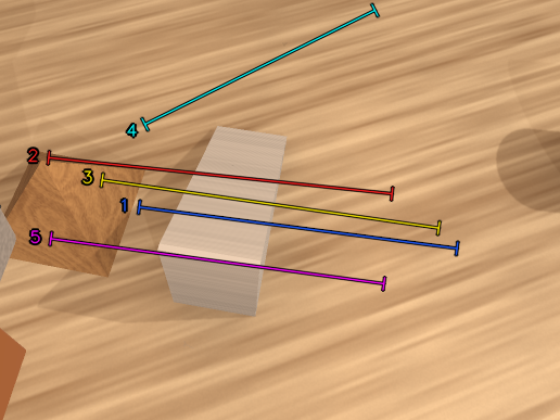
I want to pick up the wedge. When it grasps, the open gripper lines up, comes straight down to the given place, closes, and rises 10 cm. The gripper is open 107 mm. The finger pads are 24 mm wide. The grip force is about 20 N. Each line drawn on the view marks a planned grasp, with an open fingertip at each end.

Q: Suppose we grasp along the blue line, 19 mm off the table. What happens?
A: It's held firmly, and lifts cleanly.
